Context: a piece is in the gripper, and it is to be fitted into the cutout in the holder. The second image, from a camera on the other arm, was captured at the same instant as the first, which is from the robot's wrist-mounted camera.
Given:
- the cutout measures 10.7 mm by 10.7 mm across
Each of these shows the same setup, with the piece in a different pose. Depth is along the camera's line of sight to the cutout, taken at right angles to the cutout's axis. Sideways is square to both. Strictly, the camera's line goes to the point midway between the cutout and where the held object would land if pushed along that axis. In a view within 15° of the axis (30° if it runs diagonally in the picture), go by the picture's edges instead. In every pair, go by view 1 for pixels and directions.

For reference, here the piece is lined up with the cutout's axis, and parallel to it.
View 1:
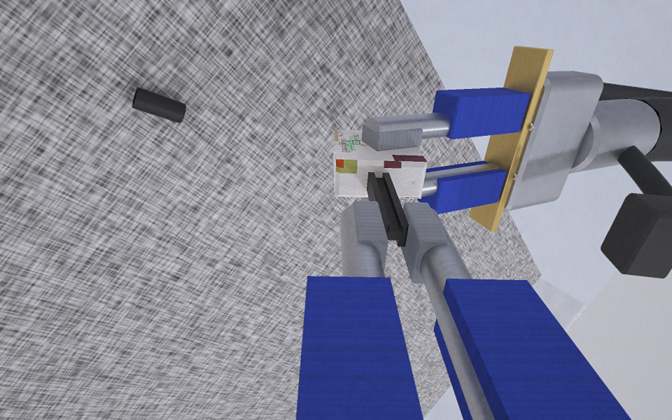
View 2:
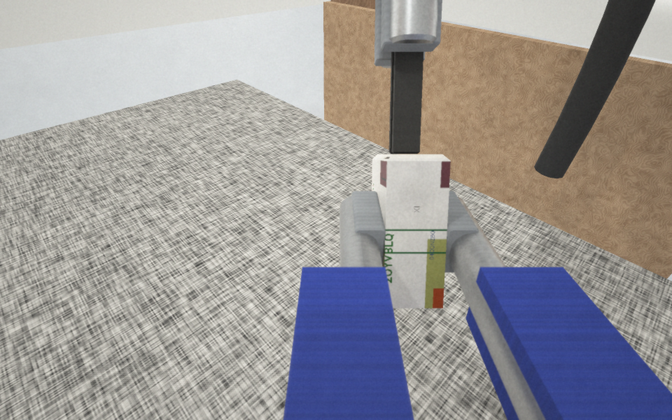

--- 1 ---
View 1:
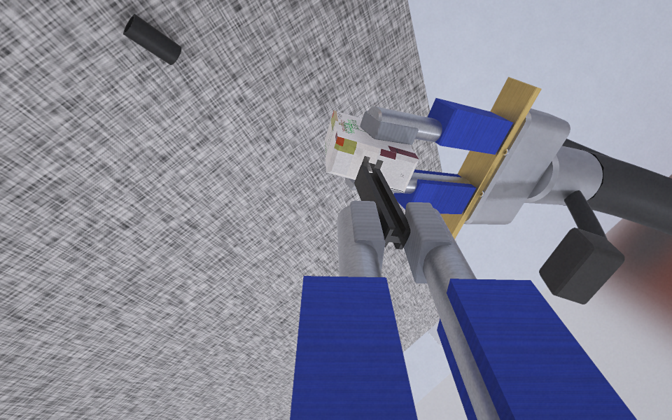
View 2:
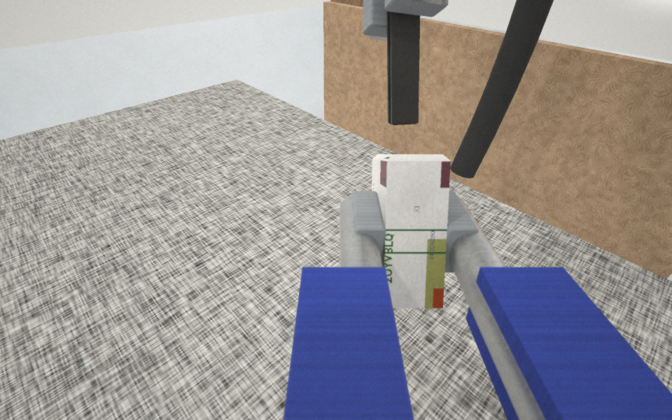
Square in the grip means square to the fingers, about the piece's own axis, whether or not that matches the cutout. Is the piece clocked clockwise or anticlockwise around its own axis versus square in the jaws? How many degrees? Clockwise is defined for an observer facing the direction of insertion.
clockwise, 14 degrees

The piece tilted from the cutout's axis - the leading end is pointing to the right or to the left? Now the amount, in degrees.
left, 5 degrees

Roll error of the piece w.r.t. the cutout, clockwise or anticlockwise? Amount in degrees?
anticlockwise, 1 degree

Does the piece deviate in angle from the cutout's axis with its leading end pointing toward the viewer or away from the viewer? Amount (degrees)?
toward, 7 degrees

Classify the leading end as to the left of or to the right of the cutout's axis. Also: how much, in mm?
left, 3.2 mm

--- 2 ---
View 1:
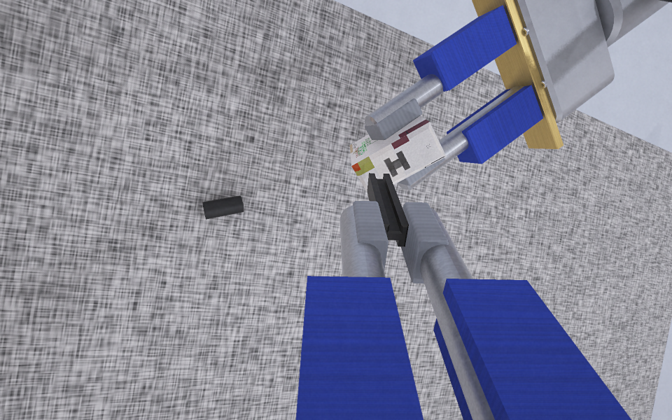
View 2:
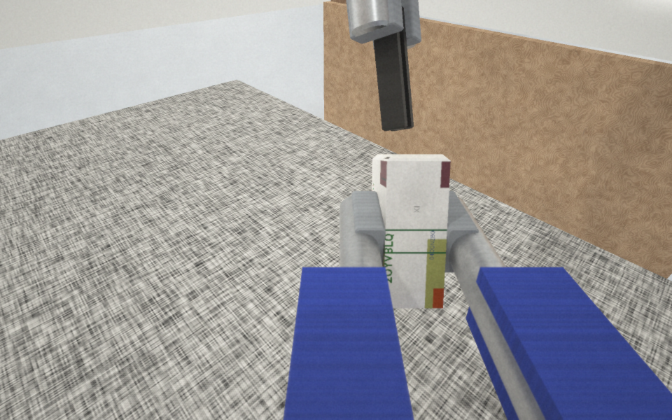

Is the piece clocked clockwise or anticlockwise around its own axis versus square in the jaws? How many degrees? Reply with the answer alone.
0 degrees

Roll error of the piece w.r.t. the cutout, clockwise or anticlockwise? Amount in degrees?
clockwise, 33 degrees

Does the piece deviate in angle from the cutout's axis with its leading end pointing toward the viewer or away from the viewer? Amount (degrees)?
toward, 7 degrees

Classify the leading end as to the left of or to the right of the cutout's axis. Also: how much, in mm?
left, 12.6 mm

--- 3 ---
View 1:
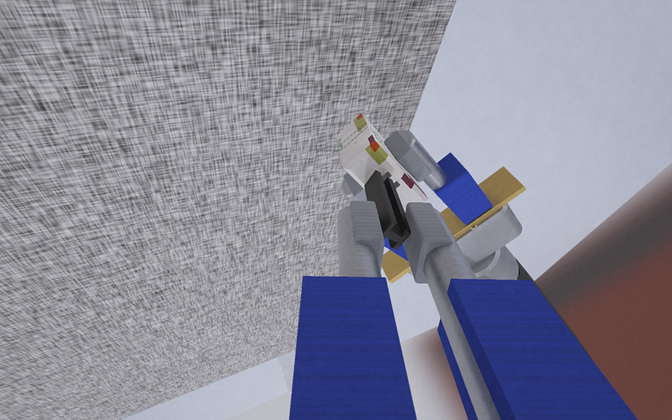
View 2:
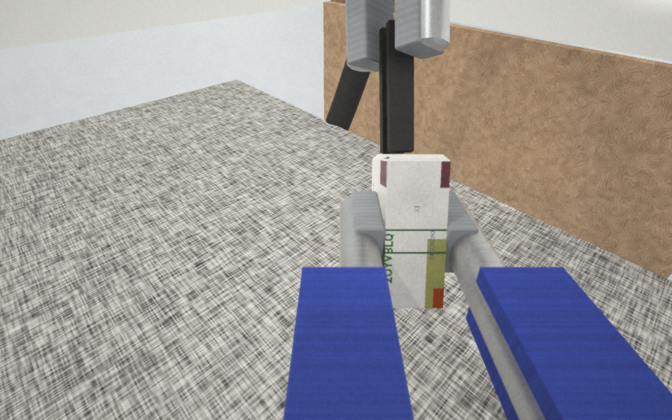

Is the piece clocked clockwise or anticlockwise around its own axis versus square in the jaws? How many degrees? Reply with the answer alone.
clockwise, 30 degrees

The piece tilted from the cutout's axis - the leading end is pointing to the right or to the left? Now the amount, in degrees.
right, 2 degrees

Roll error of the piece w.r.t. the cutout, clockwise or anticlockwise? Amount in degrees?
anticlockwise, 15 degrees

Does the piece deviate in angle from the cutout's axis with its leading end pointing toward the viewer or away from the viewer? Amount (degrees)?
away, 2 degrees

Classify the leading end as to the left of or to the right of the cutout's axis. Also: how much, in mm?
left, 3.3 mm

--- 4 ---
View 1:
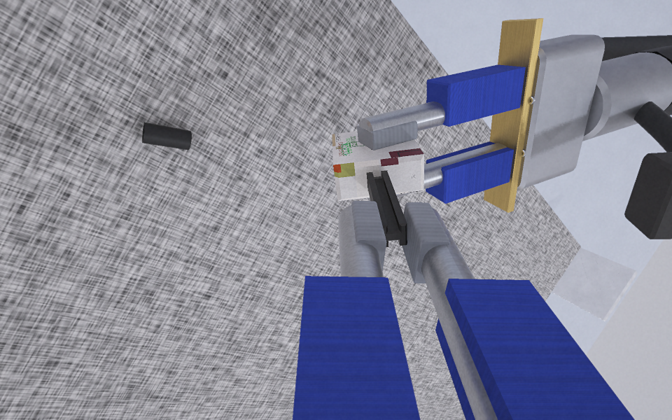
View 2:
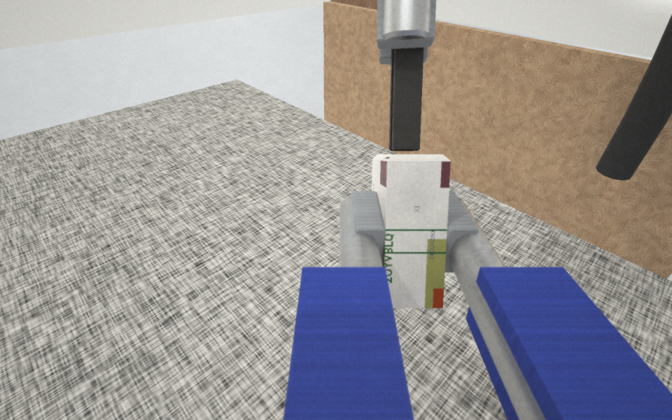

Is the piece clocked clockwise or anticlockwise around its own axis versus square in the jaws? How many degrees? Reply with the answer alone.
anticlockwise, 9 degrees

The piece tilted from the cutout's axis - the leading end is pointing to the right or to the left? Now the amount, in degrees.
0 degrees

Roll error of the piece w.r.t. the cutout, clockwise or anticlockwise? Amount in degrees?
0 degrees

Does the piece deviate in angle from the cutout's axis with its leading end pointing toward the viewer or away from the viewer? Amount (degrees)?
0 degrees

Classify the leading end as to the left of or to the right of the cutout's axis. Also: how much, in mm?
0.0 mm

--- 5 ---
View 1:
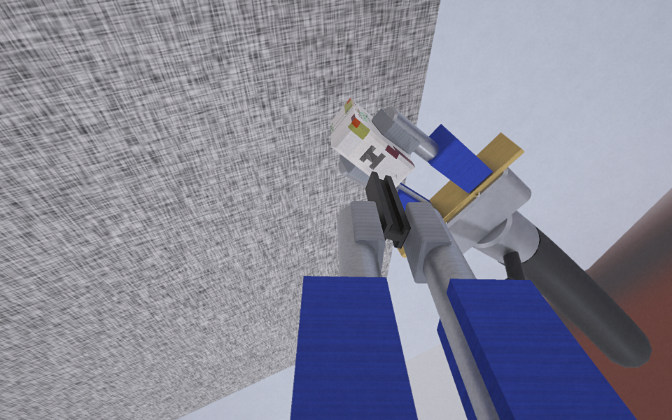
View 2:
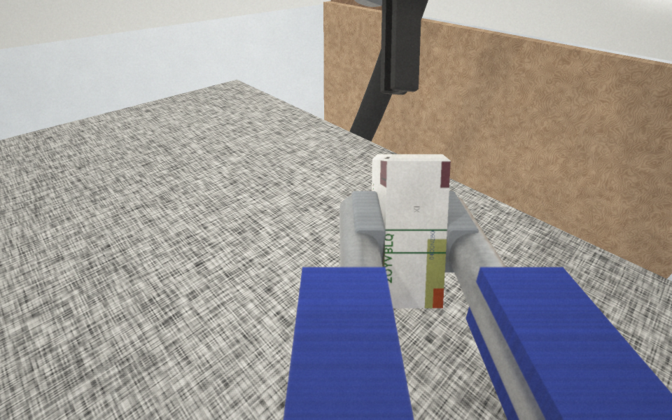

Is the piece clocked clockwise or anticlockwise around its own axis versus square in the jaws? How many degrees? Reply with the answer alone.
clockwise, 14 degrees

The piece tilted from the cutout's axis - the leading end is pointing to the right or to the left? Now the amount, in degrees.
0 degrees

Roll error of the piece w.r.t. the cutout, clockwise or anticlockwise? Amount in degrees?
anticlockwise, 23 degrees

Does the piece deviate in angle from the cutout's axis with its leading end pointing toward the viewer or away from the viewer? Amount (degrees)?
0 degrees
